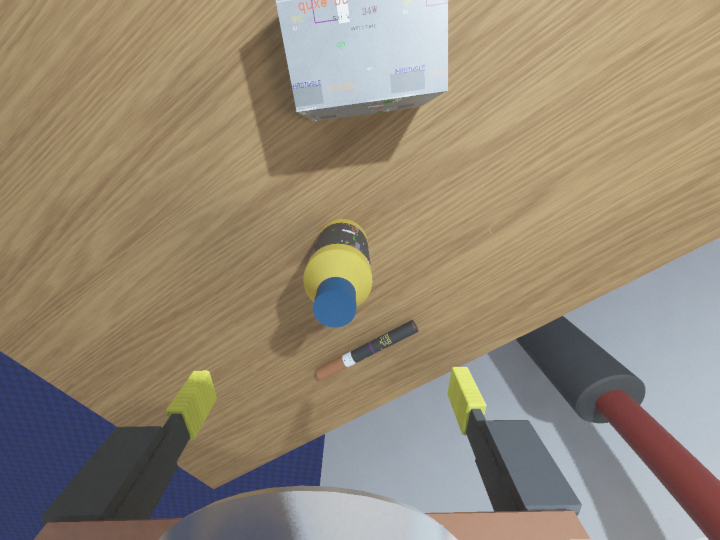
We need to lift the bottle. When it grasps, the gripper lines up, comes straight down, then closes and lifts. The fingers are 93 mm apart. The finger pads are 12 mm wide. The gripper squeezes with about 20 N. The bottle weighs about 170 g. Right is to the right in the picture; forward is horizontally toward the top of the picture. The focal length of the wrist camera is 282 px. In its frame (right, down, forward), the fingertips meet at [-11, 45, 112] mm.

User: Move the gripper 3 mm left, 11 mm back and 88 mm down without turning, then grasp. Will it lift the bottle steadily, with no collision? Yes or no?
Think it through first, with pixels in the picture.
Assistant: Open fingertips: [270, 297] and [404, 296]
Their height above the table: 116 mm
Way in: clear.
The fingers overlap it by 17 mm from their tips.
Width at the pads: 27 mm
Once gripped, the pads press on it head-on.
Weight: about 170 g
Center of mass: [340, 263], 0 mm horizontally from the middle of where it's gripped
The pads can hold that.
Answer: Yes

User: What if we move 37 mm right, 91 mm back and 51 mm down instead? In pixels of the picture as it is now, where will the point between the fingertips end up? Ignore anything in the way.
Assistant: [395, 423]

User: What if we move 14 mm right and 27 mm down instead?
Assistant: [365, 338]

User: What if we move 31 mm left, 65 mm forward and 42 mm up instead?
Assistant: [112, 284]

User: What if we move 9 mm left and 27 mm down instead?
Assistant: [316, 340]
